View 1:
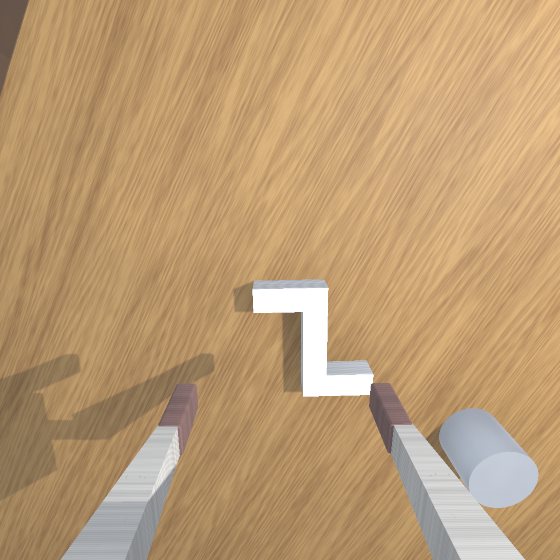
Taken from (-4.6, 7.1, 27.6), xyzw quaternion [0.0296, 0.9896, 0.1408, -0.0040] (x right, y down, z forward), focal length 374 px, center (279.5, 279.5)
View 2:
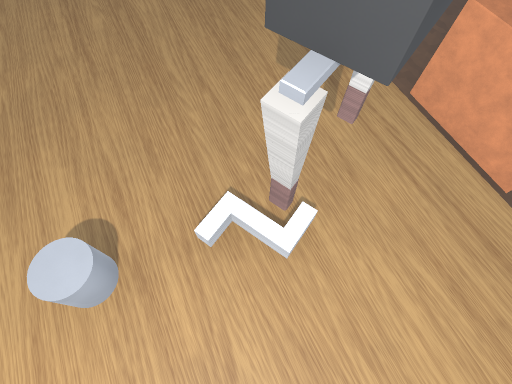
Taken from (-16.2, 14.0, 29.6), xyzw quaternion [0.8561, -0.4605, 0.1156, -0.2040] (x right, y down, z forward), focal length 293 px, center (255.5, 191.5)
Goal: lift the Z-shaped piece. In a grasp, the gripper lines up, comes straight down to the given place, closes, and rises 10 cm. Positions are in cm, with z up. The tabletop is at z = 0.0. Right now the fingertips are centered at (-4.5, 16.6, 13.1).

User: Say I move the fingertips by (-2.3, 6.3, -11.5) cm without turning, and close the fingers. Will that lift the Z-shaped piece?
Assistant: No.
